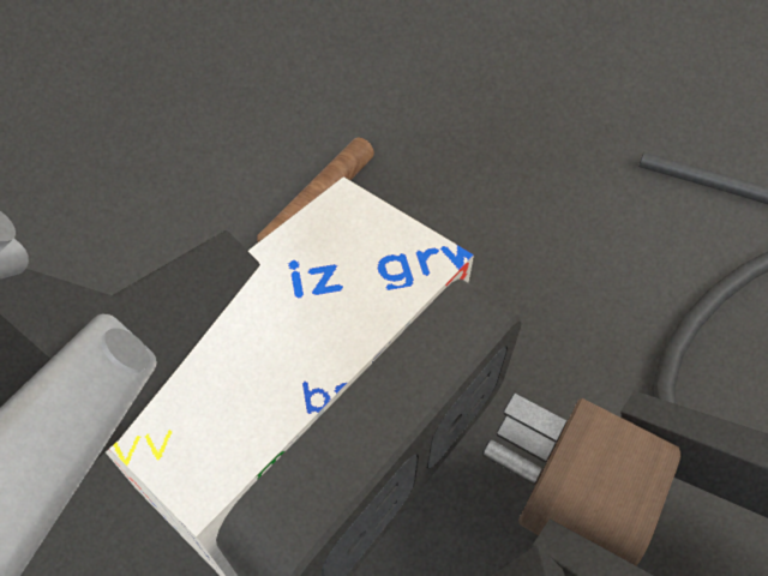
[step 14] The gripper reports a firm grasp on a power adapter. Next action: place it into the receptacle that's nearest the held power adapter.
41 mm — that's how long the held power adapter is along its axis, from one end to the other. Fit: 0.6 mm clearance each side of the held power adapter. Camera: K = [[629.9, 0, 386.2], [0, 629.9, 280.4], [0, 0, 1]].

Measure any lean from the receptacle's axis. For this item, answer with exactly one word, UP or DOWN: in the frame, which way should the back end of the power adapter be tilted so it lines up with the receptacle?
DOWN
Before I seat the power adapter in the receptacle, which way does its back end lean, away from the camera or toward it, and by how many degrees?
Away from the camera, by 3 degrees.
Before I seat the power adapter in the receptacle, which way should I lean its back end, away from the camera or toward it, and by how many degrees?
Toward the camera, by 3 degrees.
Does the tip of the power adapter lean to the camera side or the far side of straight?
It leans to the camera side, by 3°.
